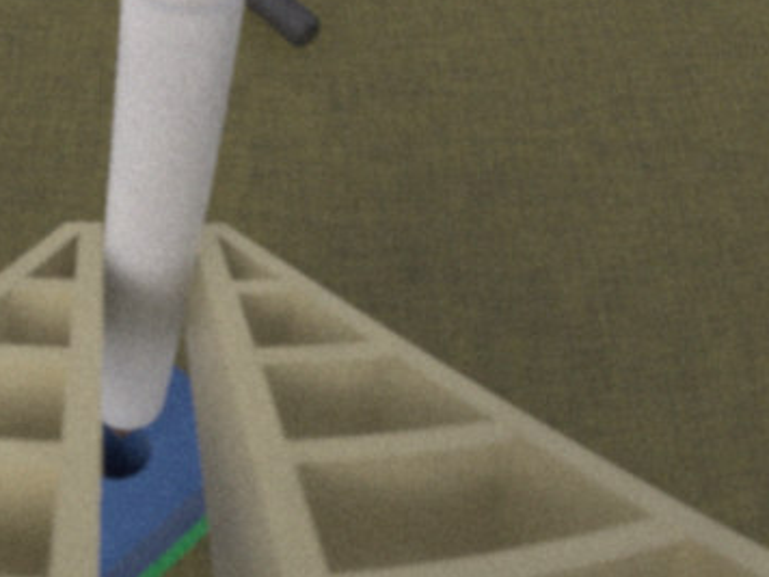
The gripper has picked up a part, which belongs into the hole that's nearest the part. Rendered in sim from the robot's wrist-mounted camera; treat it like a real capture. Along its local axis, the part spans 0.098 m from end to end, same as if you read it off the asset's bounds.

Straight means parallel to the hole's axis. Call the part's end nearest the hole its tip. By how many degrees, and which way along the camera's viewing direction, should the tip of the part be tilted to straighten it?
2.2° away from the camera
